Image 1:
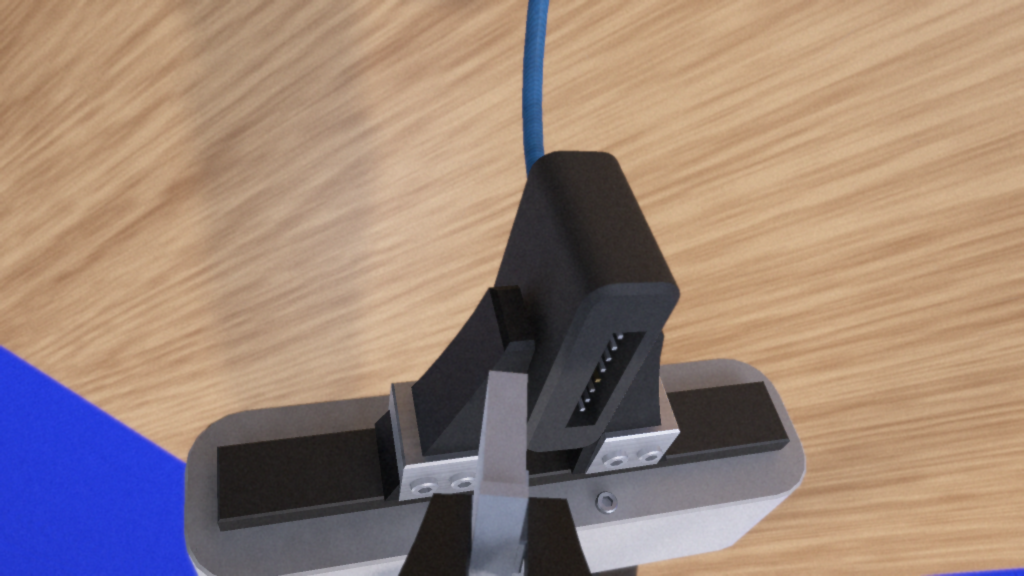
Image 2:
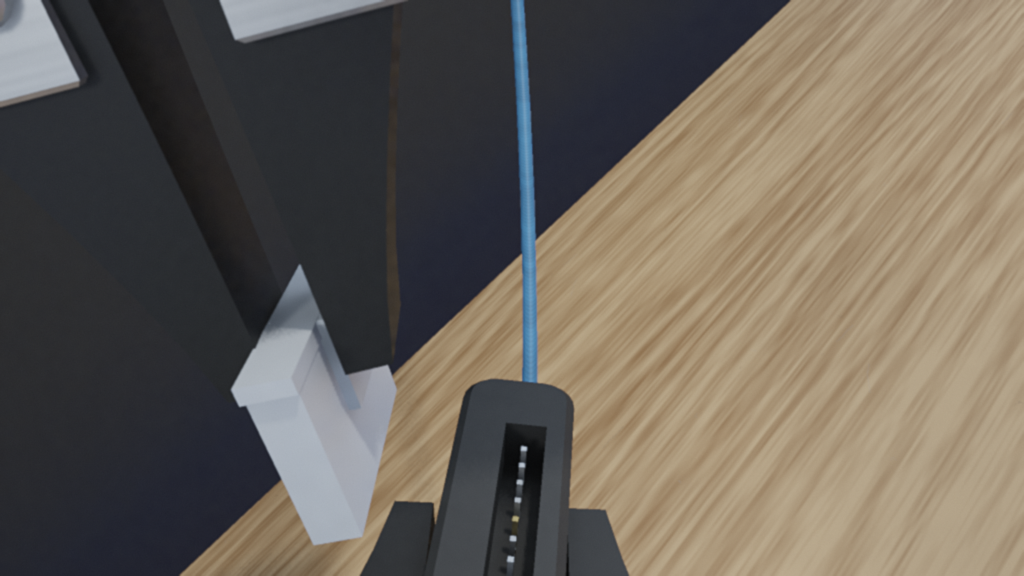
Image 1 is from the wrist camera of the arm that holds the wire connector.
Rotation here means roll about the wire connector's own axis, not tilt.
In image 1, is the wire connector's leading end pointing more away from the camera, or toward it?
away

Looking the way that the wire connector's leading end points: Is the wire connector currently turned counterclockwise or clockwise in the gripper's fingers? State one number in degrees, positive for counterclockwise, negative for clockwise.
-4
